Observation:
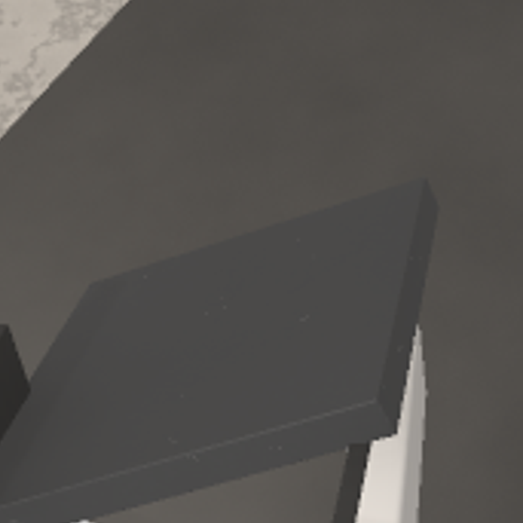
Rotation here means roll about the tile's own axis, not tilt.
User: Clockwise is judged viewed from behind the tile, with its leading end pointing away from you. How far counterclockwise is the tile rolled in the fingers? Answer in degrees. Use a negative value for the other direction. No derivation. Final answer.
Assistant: 18
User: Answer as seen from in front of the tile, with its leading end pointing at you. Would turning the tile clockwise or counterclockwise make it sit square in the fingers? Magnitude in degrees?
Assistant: counterclockwise, 18°
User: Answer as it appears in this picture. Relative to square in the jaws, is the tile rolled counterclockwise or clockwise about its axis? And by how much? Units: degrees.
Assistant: counterclockwise, 18°
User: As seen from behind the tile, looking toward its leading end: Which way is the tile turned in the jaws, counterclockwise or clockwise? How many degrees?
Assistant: counterclockwise, 18°
